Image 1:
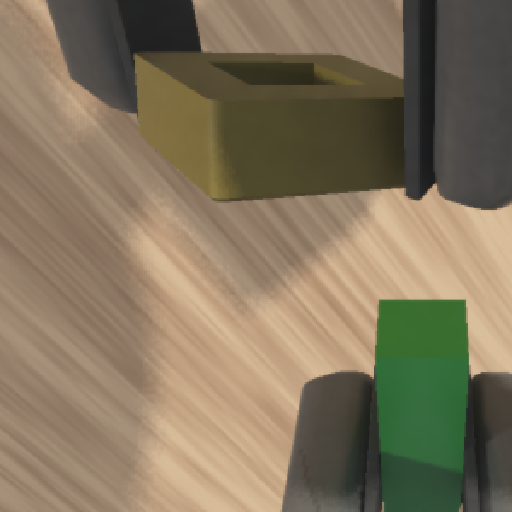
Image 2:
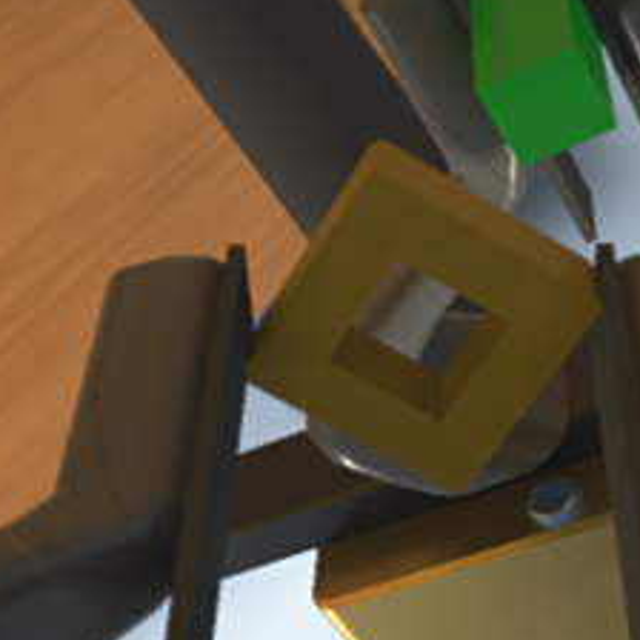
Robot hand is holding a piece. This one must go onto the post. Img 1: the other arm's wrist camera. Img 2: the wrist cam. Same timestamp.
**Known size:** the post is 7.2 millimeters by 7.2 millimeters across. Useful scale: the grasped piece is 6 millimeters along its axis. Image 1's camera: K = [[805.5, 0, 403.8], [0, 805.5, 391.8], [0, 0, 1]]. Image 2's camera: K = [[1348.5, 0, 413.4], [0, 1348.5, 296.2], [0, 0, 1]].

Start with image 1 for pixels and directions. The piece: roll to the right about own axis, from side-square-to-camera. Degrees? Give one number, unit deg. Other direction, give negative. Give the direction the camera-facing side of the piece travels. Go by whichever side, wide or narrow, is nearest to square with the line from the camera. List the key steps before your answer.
Across its leading end, its midline runs from [170, 167] to [382, 155]
Square to the camera, that would run from [166, 154] to [396, 167]
So it's rolled about 24° to the right
Answer: +24

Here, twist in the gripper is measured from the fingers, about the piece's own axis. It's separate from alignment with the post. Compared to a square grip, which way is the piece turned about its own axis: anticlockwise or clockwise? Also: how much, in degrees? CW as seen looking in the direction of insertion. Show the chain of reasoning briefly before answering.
Across its leading end, its midline runs from [170, 167] to [382, 155]
Square in the fingers, that would run from [210, 184] to [343, 142]
So it's rolled about 32° clockwise
Answer: 32° clockwise

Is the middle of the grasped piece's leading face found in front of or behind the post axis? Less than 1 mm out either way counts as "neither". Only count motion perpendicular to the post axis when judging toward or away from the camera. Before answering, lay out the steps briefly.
Image 1: leading end at [284, 161], post at [422, 327]
Image 2: leading end at [421, 299], post at [547, 109]
Let g be the gap along the axis, d the offset away from image 1's camera, and s the offset to the right in image 1
s ≈ -9.3 mm
In image 1 it looks 11.2 mm out along the axis: 0.76 g + 0.65 d + 0.06 s = 11.2
In image 2 it looks 10.3 mm out along the axis: 0.57 g - 0.76 d - 0.33 s = 10.3
Solving: g = 14.4 mm, d = 1.3 mm
Answer: behind

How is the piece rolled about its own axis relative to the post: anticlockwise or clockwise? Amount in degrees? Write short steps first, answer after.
Across its leading end, its midline runs from [170, 167] to [382, 155]
Matched to the post, that would run from [169, 150] to [397, 171]
So it's rolled about 31° anticlockwise
Answer: 31° anticlockwise

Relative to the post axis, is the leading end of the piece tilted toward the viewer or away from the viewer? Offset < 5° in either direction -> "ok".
toward

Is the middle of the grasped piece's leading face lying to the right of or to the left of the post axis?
left

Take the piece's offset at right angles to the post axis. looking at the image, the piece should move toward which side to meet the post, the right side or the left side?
the right side

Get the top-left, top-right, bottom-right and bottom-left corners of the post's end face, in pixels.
[378, 299], [465, 299], [469, 358], [375, 358]

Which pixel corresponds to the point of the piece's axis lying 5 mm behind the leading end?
[285, 83]

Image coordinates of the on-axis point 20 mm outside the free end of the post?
[422, 83]

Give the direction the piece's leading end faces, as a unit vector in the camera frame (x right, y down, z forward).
[-0.09, 0.86, 0.50]

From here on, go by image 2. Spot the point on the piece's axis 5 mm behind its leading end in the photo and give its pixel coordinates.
[418, 337]

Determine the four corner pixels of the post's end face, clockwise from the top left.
[475, 90], [575, 46], [617, 128], [520, 168]

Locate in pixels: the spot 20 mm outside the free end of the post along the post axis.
[572, 311]

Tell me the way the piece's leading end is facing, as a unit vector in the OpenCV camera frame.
[0.03, -0.44, 0.90]

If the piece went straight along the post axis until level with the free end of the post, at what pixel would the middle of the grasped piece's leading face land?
[420, 158]

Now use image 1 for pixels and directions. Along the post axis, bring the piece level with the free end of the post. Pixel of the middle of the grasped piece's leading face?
[305, 324]

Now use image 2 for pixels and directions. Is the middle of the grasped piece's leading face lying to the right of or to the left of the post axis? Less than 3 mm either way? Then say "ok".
left

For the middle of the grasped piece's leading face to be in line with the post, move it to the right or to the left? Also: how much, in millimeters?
8.8 mm right
